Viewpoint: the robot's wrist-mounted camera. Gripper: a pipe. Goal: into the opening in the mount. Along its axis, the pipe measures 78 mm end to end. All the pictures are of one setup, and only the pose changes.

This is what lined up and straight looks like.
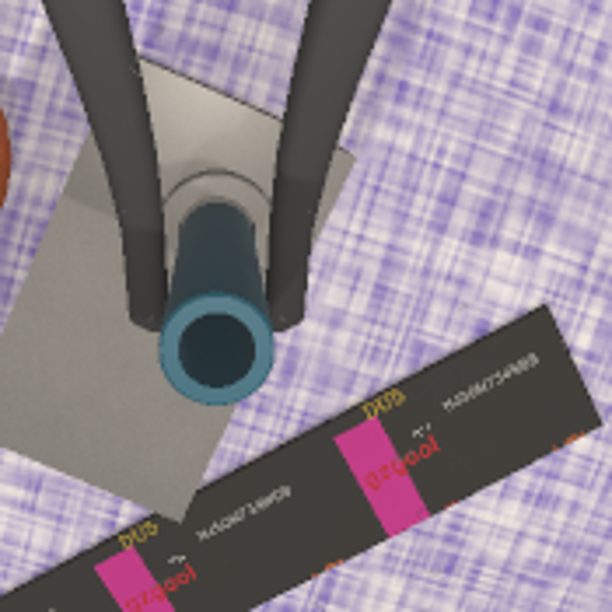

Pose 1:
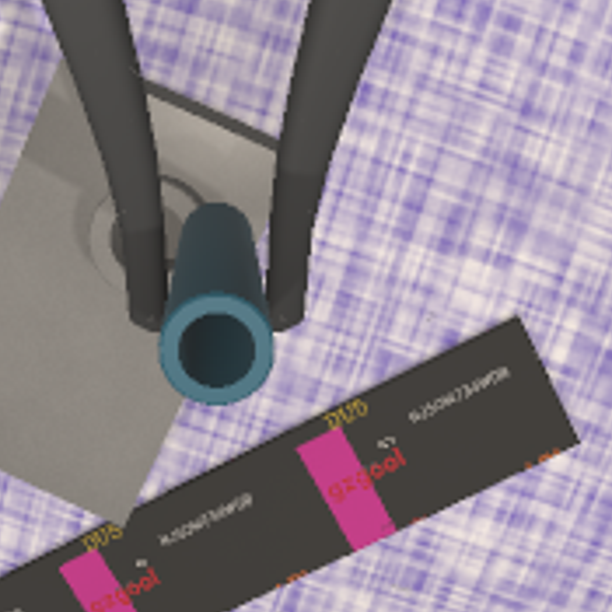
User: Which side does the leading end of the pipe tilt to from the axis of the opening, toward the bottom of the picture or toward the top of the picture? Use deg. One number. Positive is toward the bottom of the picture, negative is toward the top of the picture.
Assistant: 0

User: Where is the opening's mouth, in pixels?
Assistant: (148,239)

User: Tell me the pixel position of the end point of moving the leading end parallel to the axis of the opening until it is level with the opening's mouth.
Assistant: (217,237)

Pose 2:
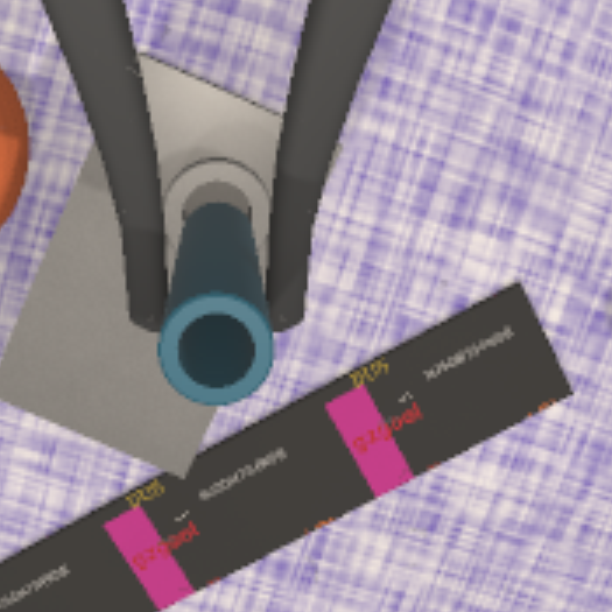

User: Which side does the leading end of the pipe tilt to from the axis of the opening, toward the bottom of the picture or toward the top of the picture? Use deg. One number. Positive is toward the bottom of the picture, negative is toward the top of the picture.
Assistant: 0

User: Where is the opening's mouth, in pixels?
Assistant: (217,215)

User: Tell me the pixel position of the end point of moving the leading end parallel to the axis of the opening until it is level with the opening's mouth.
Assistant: (217,216)

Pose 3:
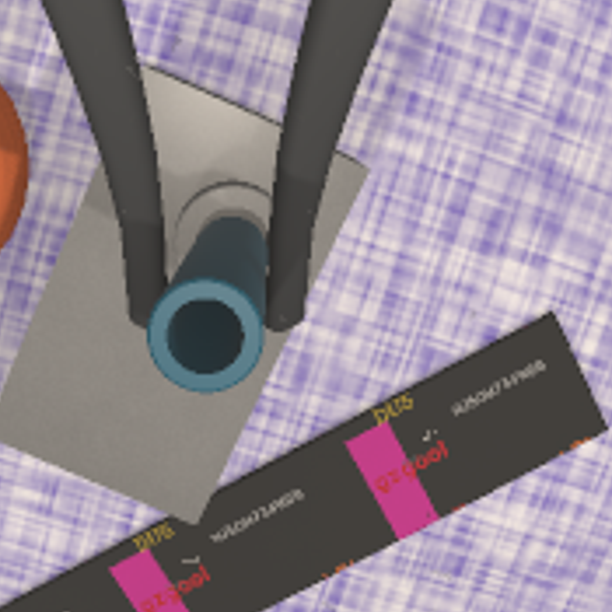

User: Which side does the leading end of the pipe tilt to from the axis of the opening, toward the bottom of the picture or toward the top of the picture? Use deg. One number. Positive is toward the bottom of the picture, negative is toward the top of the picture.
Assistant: 3

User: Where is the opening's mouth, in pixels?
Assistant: (233,244)

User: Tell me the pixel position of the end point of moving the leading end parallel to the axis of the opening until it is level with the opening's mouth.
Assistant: (230,244)

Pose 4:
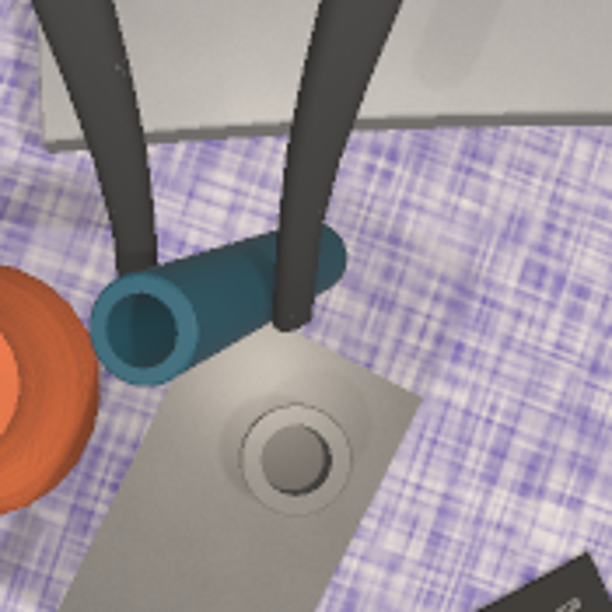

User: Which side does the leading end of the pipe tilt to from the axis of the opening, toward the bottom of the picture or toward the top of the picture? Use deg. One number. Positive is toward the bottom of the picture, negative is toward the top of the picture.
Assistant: -13

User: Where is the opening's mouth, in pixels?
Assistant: (296,460)

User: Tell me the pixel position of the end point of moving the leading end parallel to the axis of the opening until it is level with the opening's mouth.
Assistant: (302,275)

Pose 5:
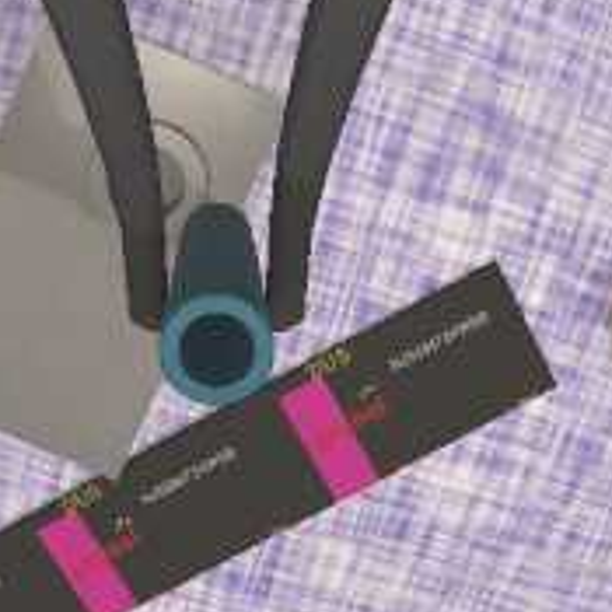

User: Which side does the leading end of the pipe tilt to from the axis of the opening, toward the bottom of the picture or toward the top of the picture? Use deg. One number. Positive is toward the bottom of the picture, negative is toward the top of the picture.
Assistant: 0

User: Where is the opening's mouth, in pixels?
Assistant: (146,183)

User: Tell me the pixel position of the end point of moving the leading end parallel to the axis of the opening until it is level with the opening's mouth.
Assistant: (216,235)

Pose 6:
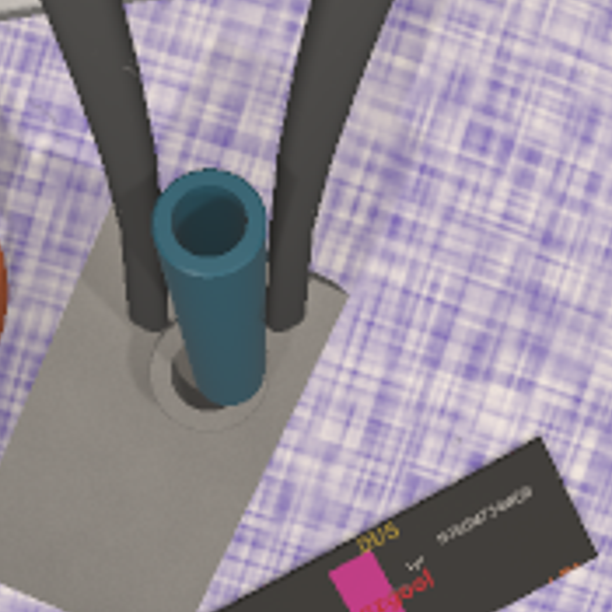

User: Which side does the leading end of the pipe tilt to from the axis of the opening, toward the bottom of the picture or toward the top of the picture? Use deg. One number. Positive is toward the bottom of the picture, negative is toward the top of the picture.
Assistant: 21

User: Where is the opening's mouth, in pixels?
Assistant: (209,373)

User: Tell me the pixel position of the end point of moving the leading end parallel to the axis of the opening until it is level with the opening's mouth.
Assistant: (229,367)

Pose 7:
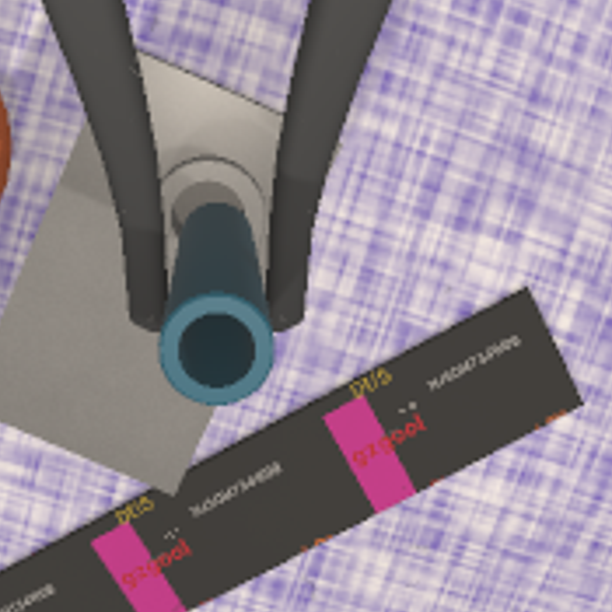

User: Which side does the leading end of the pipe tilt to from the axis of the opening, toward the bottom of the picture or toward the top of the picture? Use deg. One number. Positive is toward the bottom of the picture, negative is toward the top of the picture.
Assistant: 0

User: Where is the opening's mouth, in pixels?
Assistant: (207,217)

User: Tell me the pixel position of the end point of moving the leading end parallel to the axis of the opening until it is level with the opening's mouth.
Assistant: (216,226)
